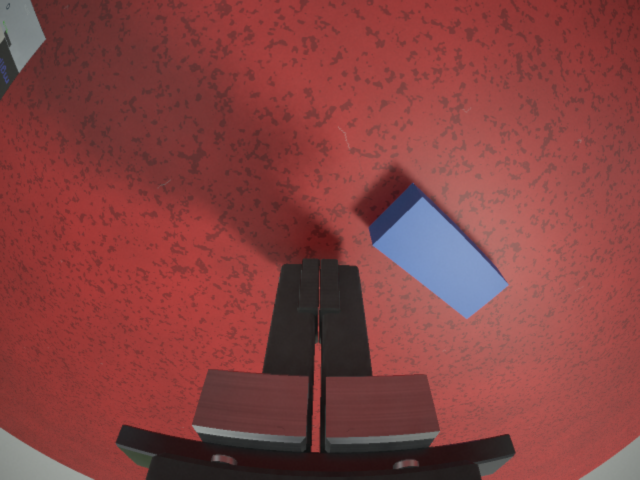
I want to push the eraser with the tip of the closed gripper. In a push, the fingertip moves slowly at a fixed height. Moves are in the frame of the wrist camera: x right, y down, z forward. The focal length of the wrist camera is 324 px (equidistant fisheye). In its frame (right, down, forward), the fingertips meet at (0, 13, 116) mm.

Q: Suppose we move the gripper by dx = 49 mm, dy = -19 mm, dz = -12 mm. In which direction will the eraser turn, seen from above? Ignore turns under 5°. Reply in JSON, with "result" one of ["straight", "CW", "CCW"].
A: {"result": "CW"}

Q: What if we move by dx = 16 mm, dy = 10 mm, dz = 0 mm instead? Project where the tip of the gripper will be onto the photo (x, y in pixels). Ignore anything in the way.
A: (363, 303)

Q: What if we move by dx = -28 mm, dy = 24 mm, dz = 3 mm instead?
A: (246, 334)

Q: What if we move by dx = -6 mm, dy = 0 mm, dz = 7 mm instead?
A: (302, 274)

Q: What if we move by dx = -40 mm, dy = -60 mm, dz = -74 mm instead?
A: (116, 0)
